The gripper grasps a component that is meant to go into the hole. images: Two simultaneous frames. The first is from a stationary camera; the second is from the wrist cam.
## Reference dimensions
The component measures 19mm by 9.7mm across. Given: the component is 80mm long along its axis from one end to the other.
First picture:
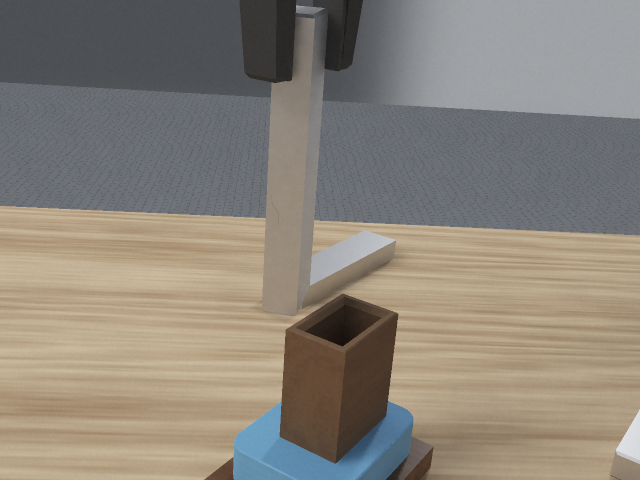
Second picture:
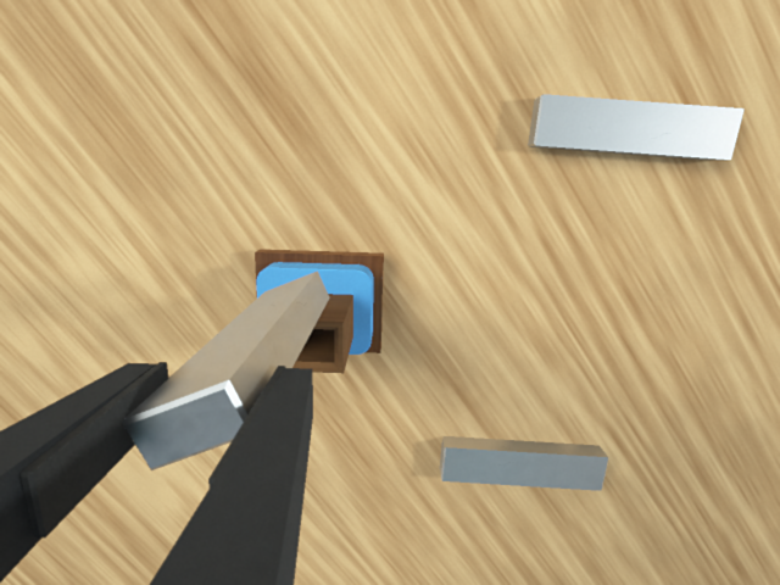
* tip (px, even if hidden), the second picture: (297, 294)
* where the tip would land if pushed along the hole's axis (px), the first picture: (286, 300)
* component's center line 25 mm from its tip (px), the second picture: (278, 317)
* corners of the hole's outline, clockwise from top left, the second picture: (270, 329), (333, 331), (334, 364), (271, 362)
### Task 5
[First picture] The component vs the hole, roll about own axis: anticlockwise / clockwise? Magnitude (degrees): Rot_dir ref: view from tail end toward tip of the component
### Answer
23° anticlockwise
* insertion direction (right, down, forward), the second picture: [0.01, -0.26, 0.97]
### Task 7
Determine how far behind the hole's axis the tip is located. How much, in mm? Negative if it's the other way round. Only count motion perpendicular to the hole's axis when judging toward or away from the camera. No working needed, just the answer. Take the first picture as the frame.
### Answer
+9.0
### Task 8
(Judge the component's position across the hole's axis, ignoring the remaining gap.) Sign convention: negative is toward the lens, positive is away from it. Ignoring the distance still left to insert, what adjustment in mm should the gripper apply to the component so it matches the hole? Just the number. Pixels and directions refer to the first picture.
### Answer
-9.0
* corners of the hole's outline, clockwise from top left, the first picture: (303, 327), (345, 299), (382, 313), (341, 342)
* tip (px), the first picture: (286, 300)
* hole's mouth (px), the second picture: (302, 347)
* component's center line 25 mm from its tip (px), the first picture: (291, 218)
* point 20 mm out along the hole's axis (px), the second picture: (288, 372)
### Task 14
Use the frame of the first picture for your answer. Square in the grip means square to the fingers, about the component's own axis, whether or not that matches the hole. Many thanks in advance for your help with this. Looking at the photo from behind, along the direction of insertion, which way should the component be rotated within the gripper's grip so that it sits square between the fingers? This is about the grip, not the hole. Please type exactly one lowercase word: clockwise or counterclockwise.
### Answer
clockwise
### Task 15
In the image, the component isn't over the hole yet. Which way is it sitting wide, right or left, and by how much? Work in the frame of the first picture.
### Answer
Left, 16.4 mm
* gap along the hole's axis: 0.2 mm
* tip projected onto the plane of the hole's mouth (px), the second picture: (297, 293)
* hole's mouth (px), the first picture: (343, 320)
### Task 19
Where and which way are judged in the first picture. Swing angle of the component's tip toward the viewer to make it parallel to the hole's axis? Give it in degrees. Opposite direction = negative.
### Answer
0
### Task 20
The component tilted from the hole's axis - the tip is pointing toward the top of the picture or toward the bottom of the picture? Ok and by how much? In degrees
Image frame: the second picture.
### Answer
0°
